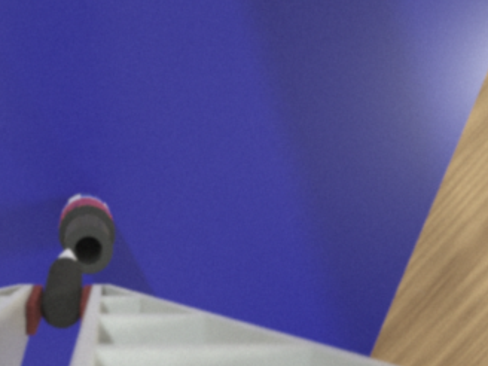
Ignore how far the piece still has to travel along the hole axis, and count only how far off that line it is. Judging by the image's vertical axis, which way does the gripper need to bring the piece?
Down
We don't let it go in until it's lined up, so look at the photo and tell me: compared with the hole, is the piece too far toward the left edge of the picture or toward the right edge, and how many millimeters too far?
Toward the left edge, 5.6 mm
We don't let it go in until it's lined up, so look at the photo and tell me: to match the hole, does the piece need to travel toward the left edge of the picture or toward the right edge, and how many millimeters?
Toward the right edge, 5.6 mm
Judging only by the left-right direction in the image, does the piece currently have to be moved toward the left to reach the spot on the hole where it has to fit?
No
